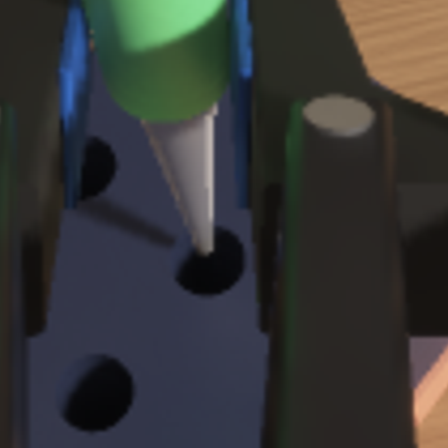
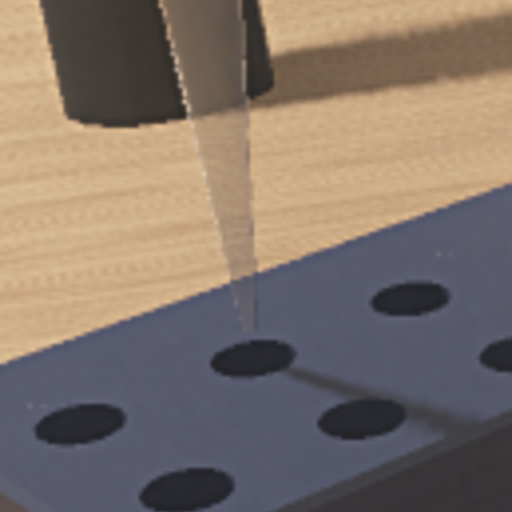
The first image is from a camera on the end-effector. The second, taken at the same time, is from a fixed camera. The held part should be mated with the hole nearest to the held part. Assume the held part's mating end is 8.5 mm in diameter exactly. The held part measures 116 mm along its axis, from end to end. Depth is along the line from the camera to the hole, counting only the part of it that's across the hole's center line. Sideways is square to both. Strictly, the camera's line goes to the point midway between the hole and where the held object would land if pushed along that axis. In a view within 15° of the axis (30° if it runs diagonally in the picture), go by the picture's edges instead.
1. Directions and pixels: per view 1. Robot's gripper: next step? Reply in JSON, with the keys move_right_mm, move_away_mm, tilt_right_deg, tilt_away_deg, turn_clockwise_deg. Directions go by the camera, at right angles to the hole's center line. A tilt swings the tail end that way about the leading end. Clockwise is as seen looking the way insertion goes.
{"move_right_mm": 0.1, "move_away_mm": 0.0, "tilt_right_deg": 0, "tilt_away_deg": 0, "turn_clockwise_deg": 0}
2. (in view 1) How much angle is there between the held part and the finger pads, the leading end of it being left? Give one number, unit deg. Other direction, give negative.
-5
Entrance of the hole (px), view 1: (207, 260)
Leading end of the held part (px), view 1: (204, 247)
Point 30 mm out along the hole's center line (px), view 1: (184, 141)
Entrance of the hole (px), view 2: (253, 358)
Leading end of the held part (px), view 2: (250, 329)
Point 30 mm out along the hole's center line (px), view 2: (214, 97)
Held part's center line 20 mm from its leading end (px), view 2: (224, 155)
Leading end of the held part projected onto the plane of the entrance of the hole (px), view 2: (254, 358)
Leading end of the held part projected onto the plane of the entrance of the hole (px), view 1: (206, 259)
